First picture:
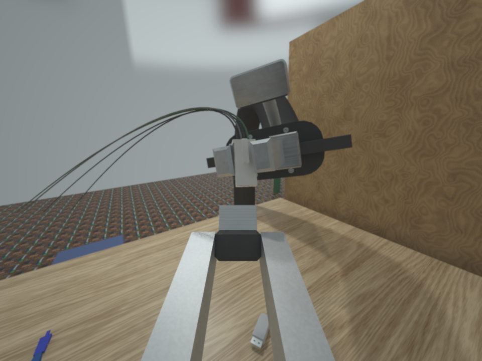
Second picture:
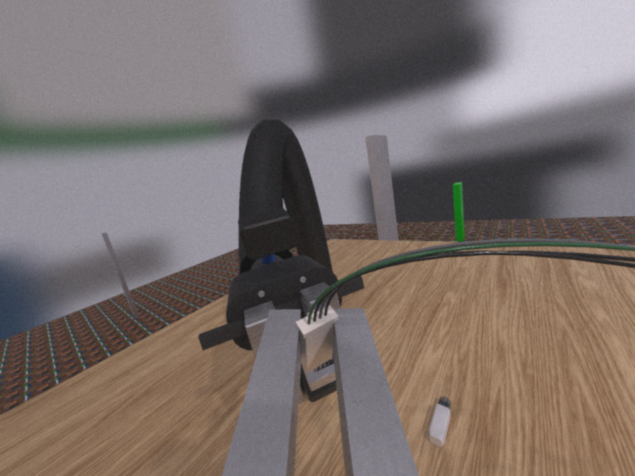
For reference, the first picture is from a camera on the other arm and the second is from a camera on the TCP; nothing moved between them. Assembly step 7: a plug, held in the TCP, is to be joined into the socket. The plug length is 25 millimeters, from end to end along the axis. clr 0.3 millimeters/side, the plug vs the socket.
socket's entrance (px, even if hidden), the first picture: [237, 206]
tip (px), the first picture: [246, 186]
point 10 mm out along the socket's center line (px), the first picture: [237, 187]
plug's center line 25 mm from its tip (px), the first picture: [243, 141]
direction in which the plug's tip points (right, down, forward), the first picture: [0.06, 0.98, -0.19]
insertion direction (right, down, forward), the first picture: [0.00, 0.96, -0.30]
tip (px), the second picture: [317, 360]
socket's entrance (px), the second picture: [325, 360]
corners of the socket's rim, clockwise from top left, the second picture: [309, 360], [334, 348], [340, 360], [314, 372]
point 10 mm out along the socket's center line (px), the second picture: [325, 350]
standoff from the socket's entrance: 11.1 mm
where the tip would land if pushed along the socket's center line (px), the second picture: [317, 370]
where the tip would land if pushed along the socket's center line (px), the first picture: [246, 207]
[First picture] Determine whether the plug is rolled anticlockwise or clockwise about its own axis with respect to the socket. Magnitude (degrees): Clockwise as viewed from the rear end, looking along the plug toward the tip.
anticlockwise, 8°
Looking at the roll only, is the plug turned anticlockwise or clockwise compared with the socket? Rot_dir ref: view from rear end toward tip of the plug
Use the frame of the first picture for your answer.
anticlockwise
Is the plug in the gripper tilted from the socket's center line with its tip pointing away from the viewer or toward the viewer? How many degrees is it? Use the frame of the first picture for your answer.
away, 6°
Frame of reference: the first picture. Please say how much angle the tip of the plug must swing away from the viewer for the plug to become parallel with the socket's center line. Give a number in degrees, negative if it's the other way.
-6
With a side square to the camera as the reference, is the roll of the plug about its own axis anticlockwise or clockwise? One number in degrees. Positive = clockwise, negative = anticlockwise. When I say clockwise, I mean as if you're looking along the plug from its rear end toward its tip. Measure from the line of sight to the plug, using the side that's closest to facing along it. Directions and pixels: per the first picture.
-11
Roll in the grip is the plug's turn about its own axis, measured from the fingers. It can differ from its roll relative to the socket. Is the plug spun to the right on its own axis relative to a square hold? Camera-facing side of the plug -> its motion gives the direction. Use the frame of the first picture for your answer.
yes
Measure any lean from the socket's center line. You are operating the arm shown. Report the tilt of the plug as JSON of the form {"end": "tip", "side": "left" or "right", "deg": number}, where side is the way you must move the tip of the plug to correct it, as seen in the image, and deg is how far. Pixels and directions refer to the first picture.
{"end": "tip", "side": "left", "deg": 3}
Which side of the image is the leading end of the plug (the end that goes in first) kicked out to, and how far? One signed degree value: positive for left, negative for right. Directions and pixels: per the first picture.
-3°
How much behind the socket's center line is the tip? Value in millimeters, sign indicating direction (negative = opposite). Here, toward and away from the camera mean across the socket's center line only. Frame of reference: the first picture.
+2.4
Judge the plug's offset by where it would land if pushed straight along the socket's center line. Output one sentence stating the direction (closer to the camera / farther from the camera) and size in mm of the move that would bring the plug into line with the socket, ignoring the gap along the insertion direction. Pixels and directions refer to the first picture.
Move it 2.4 mm closer to the camera.
